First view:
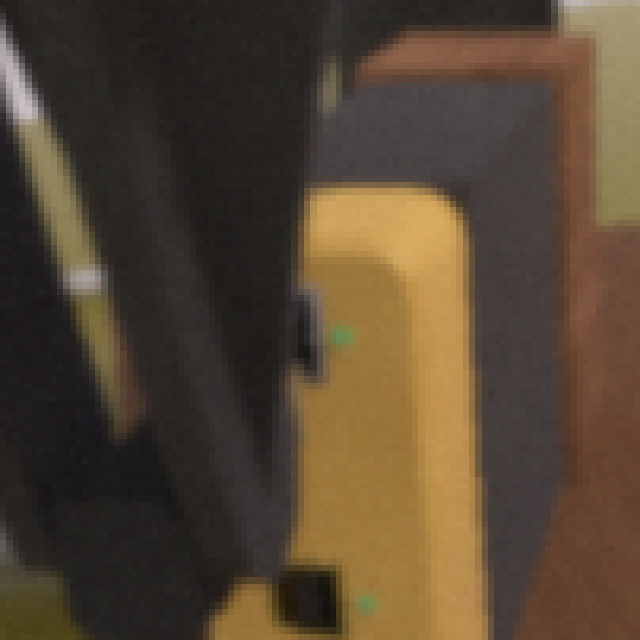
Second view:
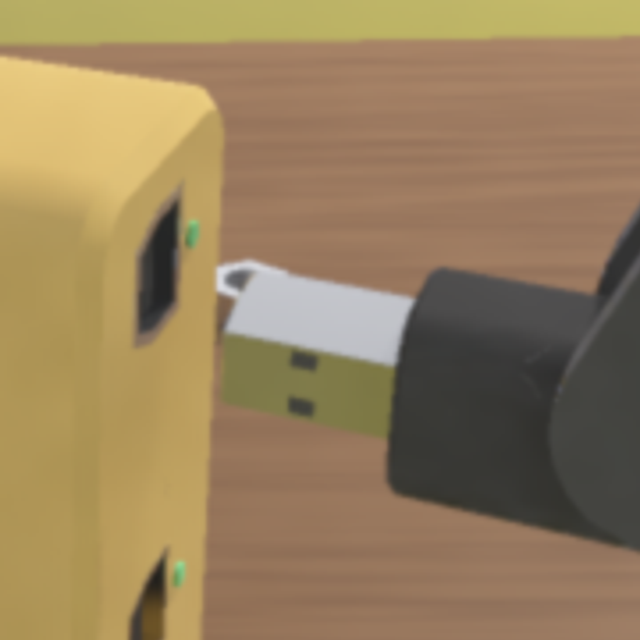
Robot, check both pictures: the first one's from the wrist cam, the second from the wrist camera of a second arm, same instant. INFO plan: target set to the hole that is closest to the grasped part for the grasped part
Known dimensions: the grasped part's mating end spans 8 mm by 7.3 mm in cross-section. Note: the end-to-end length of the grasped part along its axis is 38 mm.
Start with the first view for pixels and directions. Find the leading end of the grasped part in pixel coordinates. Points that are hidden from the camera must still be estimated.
(269, 398)
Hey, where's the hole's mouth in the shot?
(277, 335)
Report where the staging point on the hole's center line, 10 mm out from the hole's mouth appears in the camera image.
(246, 370)
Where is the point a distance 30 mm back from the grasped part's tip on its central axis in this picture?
(161, 533)
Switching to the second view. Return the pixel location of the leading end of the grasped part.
(236, 342)
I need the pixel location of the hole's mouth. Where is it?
(158, 272)
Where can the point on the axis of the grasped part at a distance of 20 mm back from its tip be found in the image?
(534, 403)
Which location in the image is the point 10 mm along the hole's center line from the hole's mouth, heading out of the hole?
(299, 300)
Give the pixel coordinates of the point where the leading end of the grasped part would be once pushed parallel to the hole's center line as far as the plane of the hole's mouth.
(158, 326)
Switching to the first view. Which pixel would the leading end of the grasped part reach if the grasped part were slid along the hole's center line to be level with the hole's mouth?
(286, 377)
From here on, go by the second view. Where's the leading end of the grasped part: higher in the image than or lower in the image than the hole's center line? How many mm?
Lower, 3.7 mm
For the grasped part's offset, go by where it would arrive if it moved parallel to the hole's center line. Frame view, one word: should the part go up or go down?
up
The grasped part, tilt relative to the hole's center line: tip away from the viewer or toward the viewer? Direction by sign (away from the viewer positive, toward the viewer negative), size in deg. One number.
0
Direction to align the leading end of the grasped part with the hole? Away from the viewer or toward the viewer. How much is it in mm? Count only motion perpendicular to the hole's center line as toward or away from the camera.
Toward, 2.6 mm
